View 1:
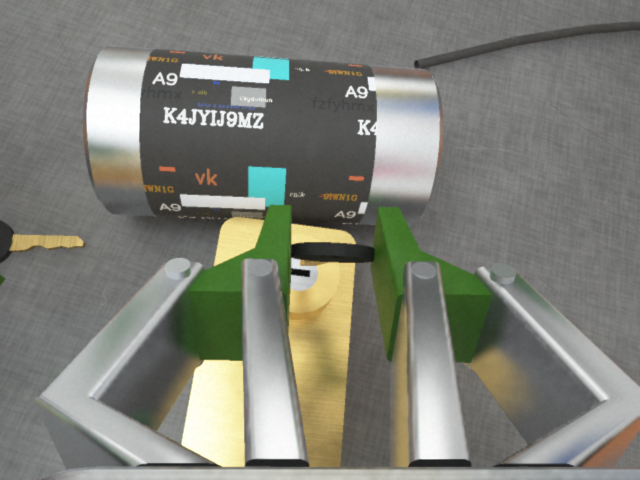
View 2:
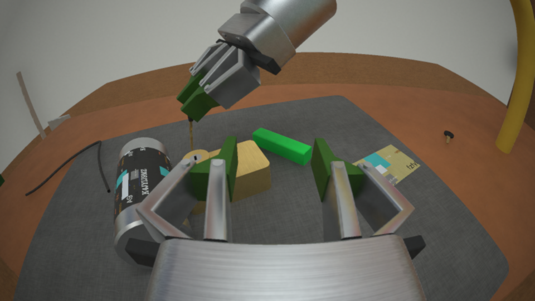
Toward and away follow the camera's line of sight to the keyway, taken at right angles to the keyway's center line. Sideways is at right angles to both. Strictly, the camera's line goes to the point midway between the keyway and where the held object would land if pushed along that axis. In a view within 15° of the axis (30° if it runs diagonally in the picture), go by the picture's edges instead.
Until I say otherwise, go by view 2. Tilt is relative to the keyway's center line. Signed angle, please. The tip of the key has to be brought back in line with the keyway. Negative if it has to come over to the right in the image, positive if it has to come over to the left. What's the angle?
-13.1°
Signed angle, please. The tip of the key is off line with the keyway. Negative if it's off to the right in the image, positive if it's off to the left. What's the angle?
13.1°
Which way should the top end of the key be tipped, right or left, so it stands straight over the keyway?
It should be tipped left.
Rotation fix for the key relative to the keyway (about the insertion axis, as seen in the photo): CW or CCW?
CW
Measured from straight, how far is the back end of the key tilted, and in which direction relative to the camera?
7.4°, away from the camera
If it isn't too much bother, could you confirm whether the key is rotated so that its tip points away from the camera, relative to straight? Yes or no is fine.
No
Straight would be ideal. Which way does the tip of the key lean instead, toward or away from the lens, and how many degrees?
Toward the lens, 7.4°
